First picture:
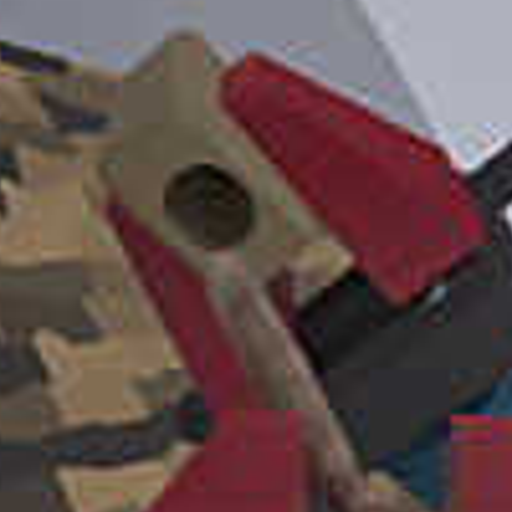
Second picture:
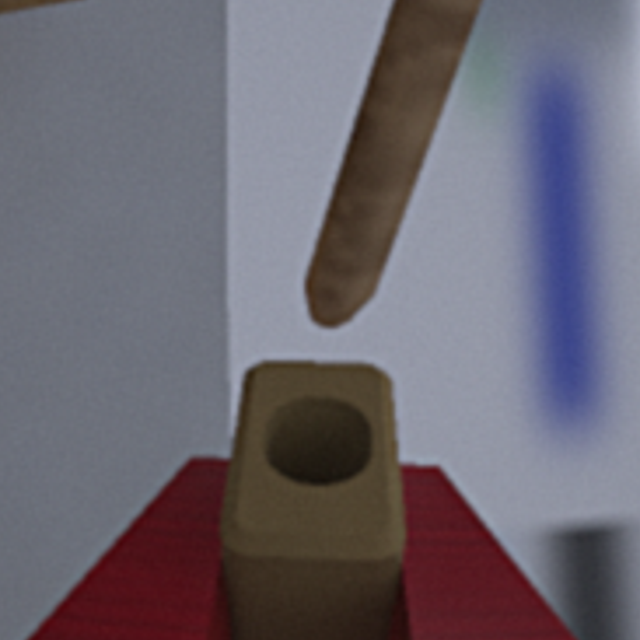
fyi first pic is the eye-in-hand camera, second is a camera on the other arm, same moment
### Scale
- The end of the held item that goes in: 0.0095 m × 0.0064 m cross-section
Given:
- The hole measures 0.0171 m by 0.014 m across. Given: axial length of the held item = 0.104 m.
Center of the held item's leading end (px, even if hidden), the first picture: (222, 272)
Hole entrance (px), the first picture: (210, 208)
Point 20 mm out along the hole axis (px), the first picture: (210, 267)
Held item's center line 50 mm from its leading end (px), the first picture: (308, 425)
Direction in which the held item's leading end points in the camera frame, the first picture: [-0.36, -0.30, 0.88]
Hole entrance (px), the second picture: (318, 438)
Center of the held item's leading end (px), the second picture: (330, 316)
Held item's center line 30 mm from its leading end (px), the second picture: (416, 66)
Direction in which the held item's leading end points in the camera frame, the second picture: [-0.28, 0.80, 0.52]
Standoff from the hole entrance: 20.3 mm
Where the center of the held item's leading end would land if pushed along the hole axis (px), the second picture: (324, 447)
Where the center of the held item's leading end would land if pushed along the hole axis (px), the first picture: (220, 212)
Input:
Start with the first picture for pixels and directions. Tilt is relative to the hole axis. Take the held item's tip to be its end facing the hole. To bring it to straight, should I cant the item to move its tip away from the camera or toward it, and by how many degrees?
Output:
Tip toward the camera, 9°
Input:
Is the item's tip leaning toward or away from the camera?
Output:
It's leaning away from the camera.
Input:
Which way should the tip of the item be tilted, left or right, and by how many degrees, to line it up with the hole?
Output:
Right, 10 degrees
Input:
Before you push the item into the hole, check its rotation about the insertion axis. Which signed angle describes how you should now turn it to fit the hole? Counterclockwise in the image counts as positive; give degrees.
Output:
+39°
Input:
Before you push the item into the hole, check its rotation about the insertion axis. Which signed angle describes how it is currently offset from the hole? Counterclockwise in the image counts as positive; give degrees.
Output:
-39°
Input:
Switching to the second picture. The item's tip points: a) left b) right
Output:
a
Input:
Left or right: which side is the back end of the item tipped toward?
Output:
Right
